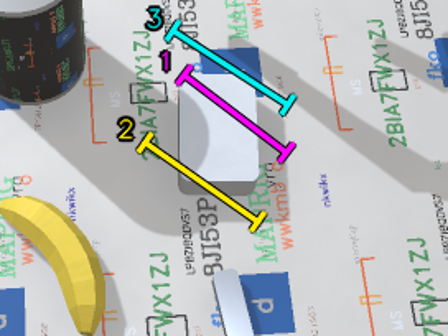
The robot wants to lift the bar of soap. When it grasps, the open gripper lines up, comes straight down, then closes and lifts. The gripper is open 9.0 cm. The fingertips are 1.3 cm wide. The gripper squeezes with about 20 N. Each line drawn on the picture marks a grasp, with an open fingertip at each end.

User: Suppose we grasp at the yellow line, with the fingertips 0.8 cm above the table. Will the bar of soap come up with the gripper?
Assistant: No.
